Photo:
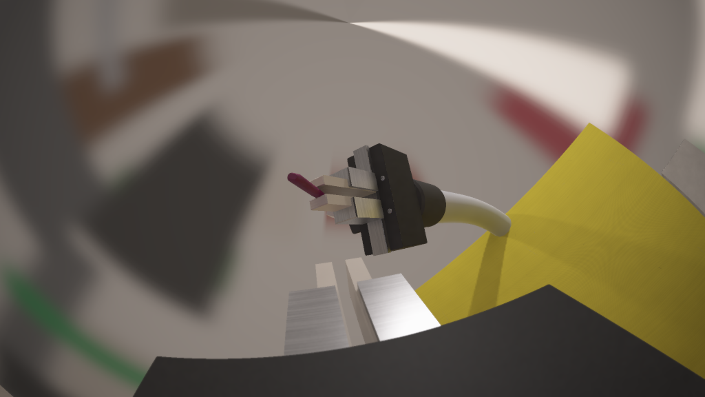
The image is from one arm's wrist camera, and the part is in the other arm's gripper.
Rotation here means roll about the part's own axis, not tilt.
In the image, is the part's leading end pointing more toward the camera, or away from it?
Toward
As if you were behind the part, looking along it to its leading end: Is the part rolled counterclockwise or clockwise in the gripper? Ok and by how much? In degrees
Counterclockwise, 25°
